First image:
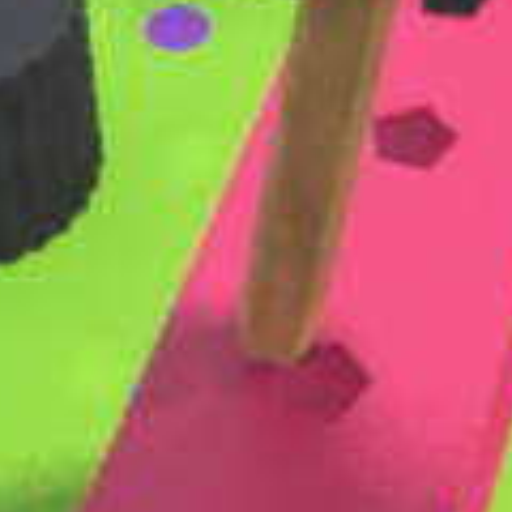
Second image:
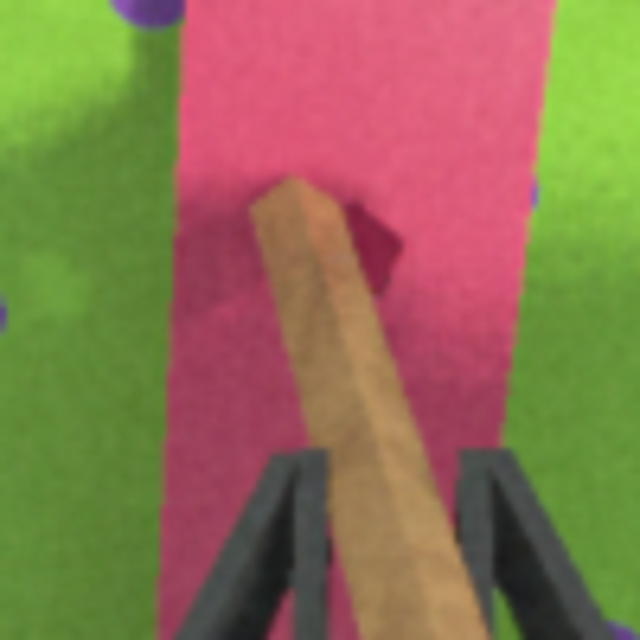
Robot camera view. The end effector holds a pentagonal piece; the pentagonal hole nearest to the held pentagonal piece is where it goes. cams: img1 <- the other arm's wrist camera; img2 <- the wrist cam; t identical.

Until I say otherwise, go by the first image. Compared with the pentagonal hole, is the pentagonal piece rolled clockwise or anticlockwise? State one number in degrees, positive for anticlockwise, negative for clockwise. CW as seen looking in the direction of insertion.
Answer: 5
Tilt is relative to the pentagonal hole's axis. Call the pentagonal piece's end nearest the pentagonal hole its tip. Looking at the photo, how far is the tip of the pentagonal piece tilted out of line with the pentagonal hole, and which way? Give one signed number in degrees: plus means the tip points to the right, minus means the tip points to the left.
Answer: -8°
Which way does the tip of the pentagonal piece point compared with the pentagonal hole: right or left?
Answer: Left
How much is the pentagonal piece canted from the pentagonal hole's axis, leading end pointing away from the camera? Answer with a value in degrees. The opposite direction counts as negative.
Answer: 2
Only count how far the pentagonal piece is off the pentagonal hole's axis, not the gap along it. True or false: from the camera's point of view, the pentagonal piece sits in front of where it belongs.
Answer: False
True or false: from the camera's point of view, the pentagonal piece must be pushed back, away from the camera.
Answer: False
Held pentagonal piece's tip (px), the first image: (275, 334)
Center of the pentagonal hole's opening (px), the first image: (320, 379)
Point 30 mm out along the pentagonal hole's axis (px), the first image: (321, 140)
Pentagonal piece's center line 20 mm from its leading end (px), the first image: (306, 189)
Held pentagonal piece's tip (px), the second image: (293, 217)
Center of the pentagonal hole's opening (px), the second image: (351, 253)
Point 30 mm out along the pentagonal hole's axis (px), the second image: (346, 411)
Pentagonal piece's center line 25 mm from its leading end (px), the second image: (331, 343)
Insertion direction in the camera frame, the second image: [0.00, -0.47, 0.88]
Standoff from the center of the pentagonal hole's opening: 1 mm
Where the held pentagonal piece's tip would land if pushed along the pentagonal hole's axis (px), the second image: (294, 214)
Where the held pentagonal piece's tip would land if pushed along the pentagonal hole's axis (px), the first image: (275, 338)
